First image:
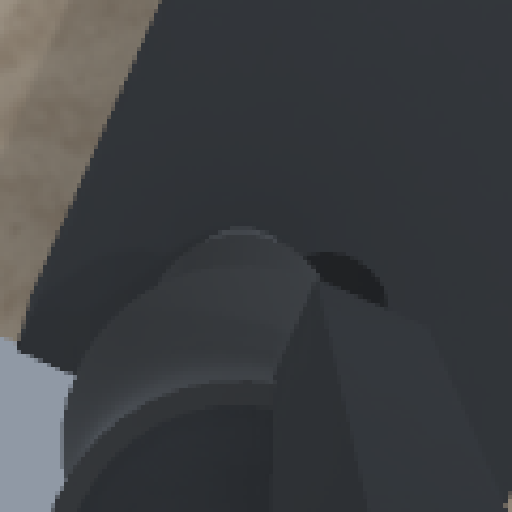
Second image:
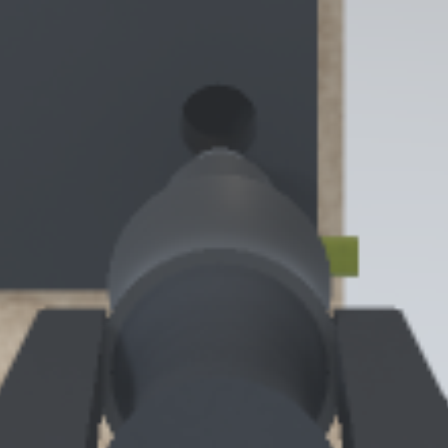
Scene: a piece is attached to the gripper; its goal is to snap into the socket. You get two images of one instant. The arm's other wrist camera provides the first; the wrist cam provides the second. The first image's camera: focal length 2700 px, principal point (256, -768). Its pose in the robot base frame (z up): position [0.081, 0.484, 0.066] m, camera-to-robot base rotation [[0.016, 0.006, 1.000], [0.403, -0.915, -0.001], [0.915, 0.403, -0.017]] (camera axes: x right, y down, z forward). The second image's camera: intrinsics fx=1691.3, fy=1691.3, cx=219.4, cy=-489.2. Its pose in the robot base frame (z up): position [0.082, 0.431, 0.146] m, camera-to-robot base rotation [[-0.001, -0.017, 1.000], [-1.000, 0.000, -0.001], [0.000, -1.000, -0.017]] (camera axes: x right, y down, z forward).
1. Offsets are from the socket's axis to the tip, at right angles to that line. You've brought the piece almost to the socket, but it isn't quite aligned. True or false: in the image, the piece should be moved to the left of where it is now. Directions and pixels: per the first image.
False
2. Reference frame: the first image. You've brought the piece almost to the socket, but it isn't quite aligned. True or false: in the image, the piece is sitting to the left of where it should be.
True
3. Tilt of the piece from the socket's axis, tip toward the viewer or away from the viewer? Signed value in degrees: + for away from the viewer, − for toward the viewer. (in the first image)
0
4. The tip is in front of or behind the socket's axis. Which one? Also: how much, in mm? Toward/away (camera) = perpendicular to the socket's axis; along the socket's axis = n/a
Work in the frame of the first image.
In front, 1.8 mm
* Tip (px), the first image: (241, 284)
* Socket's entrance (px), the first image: (326, 315)
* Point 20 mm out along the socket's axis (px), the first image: (331, 483)
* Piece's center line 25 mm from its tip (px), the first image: (238, 502)
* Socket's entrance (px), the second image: (218, 123)
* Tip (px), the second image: (219, 184)
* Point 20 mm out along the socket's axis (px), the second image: (218, 224)
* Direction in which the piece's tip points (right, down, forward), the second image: [0.00, 0.00, 1.00]
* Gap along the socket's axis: 0.7 mm
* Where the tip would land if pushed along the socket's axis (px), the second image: (219, 180)
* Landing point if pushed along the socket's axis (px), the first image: (242, 279)
